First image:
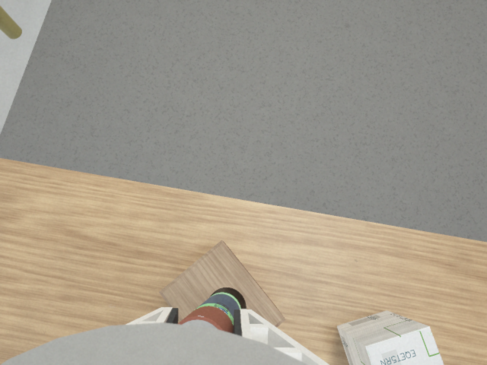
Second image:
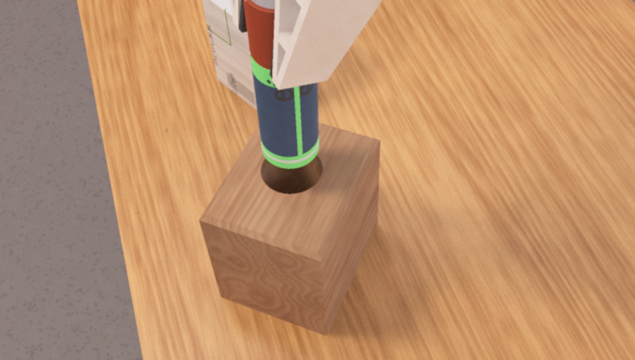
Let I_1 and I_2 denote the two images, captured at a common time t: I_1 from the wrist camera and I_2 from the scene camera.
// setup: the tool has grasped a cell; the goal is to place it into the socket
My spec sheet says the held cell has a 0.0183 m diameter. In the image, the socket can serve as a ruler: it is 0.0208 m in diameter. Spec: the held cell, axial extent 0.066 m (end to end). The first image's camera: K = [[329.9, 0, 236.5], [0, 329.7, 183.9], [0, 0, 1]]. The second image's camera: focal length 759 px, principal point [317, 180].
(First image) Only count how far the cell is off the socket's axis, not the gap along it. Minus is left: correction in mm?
1.5 mm
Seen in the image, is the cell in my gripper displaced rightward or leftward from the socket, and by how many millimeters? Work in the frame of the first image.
Leftward, 1.5 mm
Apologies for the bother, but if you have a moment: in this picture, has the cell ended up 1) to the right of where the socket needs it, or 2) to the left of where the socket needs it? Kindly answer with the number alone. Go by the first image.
2
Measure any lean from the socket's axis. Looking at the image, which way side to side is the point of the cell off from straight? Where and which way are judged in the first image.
Right
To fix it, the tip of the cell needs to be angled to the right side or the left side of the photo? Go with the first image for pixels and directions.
It needs to be angled to the left side.
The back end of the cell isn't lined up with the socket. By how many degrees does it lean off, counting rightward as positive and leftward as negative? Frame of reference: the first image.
-4°
